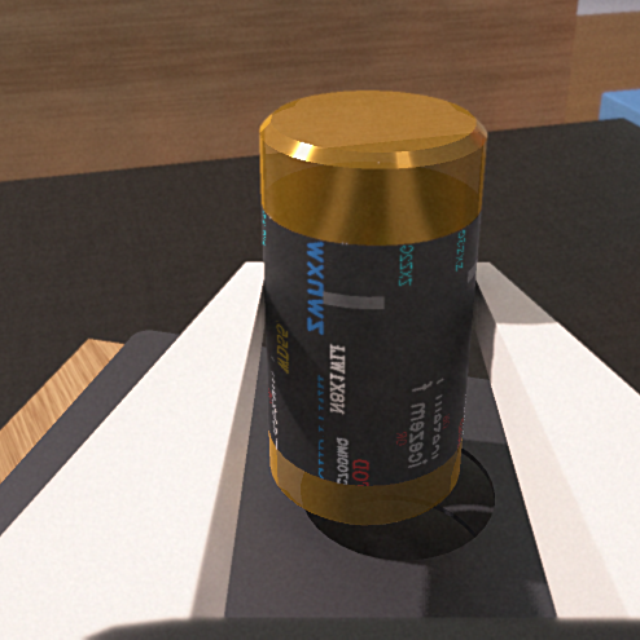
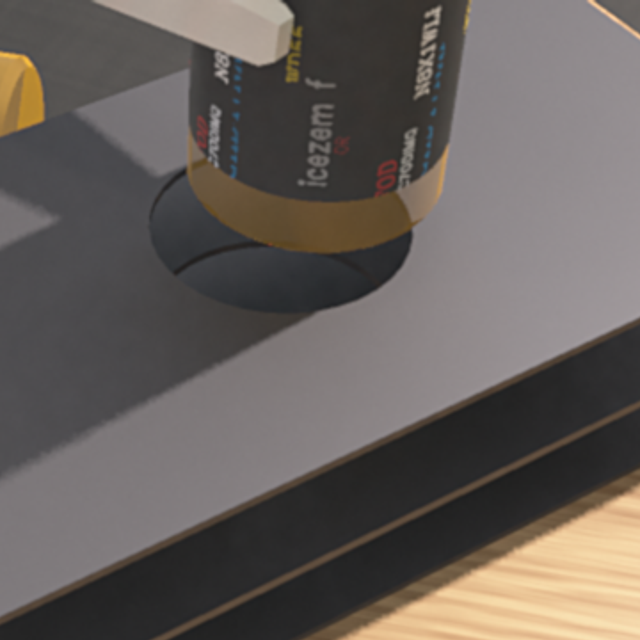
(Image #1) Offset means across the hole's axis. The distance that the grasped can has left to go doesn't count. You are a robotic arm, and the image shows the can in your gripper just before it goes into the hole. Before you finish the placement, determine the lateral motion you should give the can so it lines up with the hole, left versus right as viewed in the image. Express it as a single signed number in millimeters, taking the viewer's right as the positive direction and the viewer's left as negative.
+7.0 mm
